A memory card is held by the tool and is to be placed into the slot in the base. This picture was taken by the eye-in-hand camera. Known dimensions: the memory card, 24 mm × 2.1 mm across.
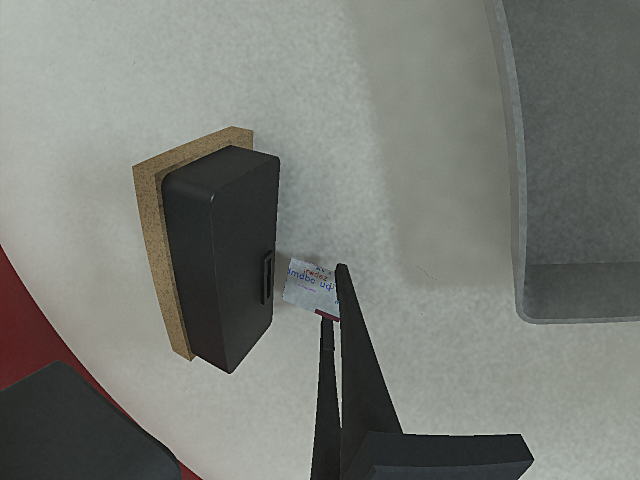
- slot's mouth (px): (269, 279)
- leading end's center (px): (287, 278)
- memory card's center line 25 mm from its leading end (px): (332, 296)
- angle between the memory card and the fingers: 68°
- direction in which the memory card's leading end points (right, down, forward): [-0.91, -0.32, 0.28]
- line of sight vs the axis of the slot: 68°
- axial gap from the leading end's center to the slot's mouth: 7.9 mm
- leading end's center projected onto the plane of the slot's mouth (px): (273, 272)
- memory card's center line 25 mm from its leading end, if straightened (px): (332, 296)

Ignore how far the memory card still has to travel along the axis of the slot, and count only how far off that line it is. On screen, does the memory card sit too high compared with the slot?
Yes

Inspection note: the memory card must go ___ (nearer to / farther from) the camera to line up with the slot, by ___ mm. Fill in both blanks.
Nearer to, 2.3 mm

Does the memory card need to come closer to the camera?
Yes.

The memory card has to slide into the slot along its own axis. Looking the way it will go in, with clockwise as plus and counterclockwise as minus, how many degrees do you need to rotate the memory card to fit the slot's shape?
-17°

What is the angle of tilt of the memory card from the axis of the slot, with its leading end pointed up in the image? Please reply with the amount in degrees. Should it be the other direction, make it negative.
0
